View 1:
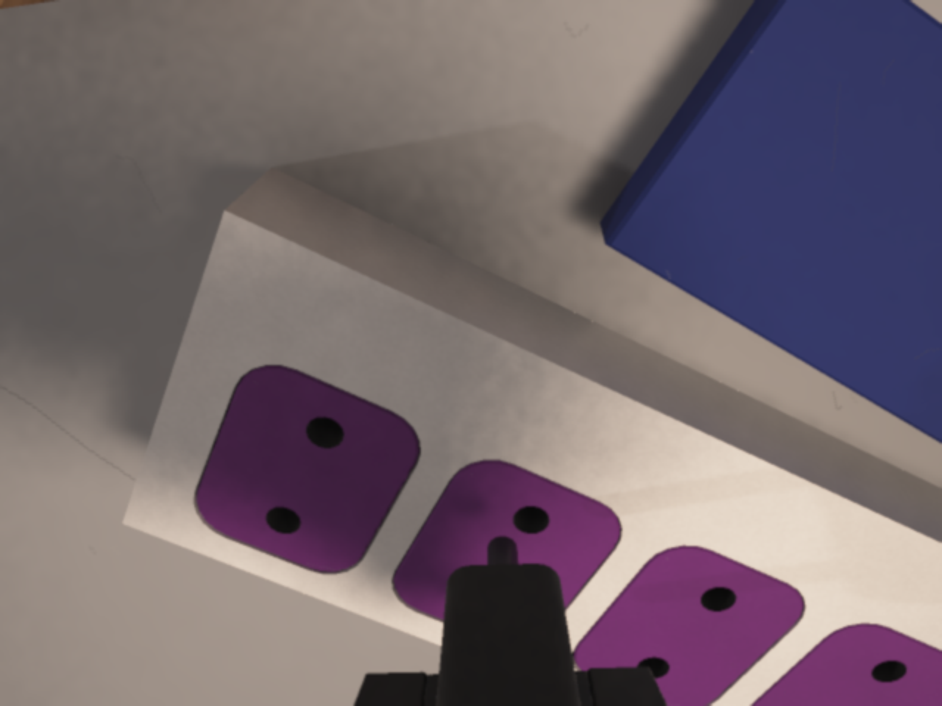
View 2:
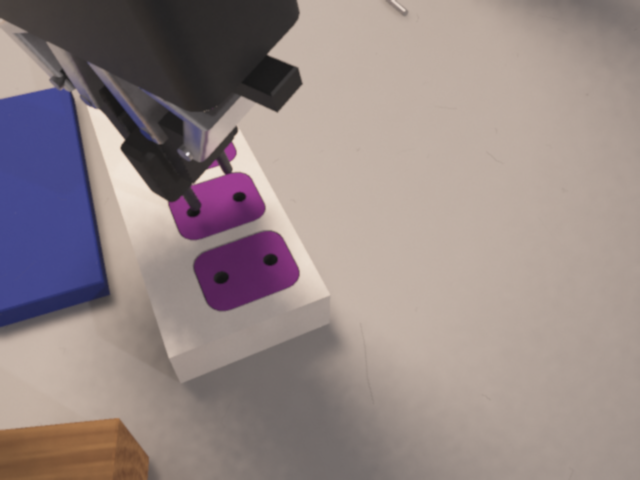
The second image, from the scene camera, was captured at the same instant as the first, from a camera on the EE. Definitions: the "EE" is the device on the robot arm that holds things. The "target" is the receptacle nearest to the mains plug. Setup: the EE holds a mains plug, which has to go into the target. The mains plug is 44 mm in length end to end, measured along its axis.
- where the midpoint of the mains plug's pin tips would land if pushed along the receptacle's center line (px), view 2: (215, 203)
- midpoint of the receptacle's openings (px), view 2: (216, 204)
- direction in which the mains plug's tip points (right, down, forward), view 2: [0.17, 0.49, 0.86]

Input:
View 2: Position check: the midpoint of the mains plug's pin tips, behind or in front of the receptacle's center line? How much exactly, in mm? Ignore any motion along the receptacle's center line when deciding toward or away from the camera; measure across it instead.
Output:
0 mm
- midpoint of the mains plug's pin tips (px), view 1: (504, 603)
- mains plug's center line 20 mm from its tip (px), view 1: (507, 701)
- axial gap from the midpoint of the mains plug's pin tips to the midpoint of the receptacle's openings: 9 mm
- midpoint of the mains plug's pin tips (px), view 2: (212, 188)
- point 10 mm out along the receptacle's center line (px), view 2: (212, 187)
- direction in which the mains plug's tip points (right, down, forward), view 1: [0.02, -0.31, 0.95]
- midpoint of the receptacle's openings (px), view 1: (502, 560)
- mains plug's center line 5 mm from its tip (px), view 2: (208, 180)

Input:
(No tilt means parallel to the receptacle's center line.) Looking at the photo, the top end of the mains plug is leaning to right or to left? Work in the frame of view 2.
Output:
left

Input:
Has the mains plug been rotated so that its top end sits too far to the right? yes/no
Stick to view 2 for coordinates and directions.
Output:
no
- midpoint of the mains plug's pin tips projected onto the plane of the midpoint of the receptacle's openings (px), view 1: (505, 560)

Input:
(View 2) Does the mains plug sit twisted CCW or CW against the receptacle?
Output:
It sits twisted 29° CCW.

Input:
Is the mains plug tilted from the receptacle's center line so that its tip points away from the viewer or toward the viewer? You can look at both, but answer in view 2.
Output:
away

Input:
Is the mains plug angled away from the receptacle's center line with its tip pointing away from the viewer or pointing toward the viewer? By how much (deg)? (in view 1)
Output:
away, 12 deg

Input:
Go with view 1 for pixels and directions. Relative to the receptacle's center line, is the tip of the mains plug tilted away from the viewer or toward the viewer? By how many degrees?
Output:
away, 12 deg
